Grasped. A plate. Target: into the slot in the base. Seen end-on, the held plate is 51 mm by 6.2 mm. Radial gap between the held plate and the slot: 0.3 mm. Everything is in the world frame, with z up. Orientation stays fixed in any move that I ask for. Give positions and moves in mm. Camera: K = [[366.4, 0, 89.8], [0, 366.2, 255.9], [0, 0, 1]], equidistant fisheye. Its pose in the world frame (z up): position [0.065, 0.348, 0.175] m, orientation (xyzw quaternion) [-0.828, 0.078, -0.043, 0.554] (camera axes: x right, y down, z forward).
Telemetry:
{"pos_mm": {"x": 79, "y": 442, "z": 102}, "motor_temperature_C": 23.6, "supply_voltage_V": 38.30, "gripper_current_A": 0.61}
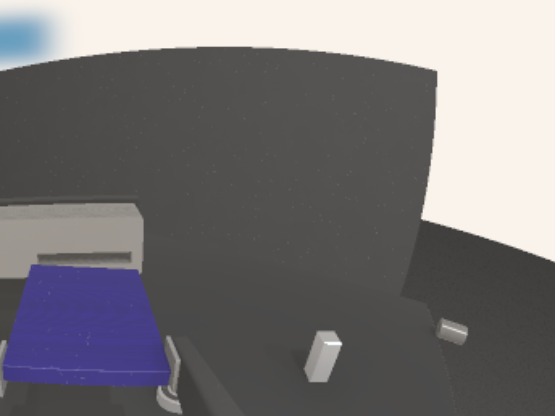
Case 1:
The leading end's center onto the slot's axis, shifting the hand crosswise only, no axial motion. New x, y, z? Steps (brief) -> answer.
Now at {"x": 79, "y": 442, "z": 102}
Move by {"x": 0, "y": 0, "z": -4}
x: 79 + 0 = 79
y: 442 + 0 = 442
z: 102 - 4 = 98
So: {"x": 79, "y": 442, "z": 98}
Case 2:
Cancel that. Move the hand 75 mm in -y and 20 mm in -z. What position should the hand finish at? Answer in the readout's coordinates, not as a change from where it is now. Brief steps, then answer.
Now at {"x": 79, "y": 442, "z": 102}
Move by {"x": 0, "y": -75, "z": -20}
x: 79 + 0 = 79
y: 442 - 75 = 367
z: 102 - 20 = 82
So: {"x": 79, "y": 367, "z": 82}
